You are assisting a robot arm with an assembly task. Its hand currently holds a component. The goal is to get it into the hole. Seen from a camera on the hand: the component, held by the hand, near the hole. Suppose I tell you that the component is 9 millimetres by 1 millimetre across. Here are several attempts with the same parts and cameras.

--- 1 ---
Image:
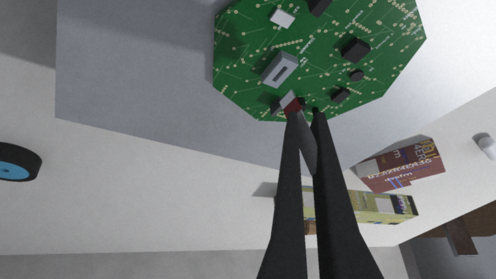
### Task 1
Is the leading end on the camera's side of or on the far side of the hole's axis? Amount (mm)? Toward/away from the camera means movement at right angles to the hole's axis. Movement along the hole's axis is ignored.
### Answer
Far side, 1 mm
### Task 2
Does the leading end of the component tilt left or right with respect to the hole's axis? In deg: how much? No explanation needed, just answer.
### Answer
Left, 14°
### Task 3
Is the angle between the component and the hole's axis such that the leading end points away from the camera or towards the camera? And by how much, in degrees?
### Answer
Towards, 13°
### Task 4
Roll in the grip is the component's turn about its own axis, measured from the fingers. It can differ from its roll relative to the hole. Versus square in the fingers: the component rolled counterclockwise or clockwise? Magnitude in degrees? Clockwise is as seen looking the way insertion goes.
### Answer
Clockwise, 30°
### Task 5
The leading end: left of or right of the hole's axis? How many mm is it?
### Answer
Right, 2 mm
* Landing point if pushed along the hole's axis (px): (283, 76)

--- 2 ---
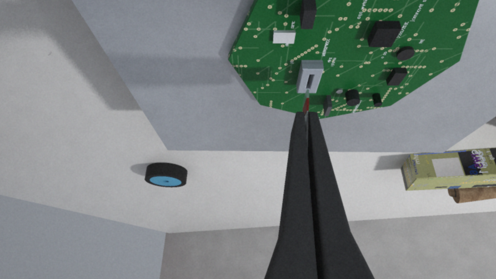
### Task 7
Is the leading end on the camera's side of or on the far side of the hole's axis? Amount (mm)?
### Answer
0 mm
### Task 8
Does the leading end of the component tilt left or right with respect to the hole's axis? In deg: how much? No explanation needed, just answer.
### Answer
Right, 5°
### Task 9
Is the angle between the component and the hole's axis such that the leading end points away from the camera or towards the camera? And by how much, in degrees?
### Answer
Towards, 4°
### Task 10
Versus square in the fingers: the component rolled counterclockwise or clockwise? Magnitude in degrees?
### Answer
Clockwise, 1°
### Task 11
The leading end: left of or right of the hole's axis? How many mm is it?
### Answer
Left, 2 mm
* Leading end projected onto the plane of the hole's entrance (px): (304, 83)

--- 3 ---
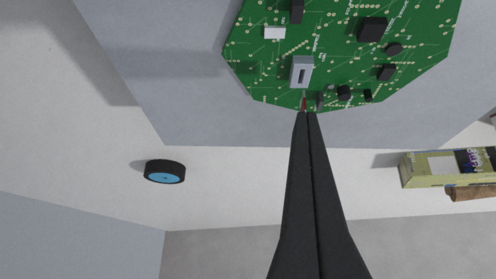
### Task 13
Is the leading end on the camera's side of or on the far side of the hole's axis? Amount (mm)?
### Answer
0 mm
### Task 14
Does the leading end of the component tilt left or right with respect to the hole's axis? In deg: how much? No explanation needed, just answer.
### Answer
0°
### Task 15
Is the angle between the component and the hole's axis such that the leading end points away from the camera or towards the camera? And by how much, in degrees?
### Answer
0°
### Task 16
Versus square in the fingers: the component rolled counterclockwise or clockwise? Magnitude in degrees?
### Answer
0°
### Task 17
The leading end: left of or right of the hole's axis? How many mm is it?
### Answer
0 mm
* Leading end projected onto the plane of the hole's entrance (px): (300, 77)
